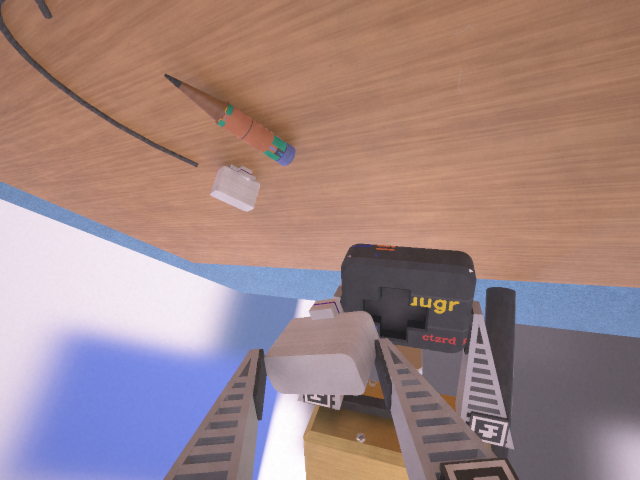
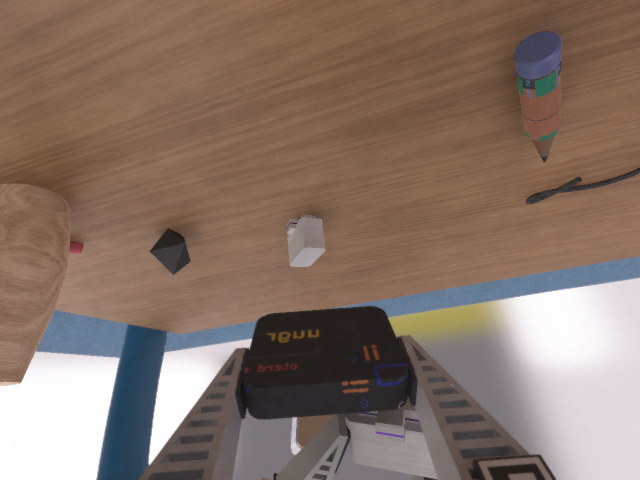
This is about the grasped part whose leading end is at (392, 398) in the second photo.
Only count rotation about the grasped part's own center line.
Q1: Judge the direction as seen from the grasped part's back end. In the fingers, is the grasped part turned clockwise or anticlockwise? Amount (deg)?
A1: Anticlockwise, 19°
